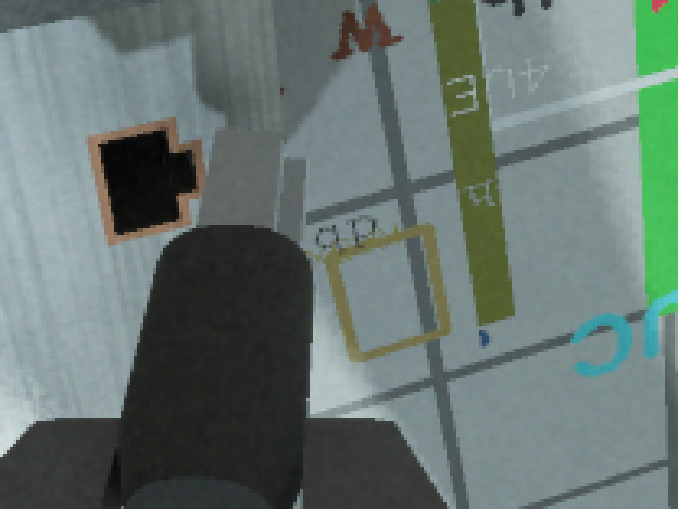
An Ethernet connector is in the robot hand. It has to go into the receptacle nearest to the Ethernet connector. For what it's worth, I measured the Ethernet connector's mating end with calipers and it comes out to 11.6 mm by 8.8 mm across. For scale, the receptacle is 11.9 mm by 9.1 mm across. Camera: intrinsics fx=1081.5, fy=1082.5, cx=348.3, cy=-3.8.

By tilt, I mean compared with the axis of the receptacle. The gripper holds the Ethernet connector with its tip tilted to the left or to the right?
The tip is tilted to the right.

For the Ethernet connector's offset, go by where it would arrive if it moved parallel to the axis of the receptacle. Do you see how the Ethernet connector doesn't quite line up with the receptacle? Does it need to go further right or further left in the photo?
It needs to go further left.
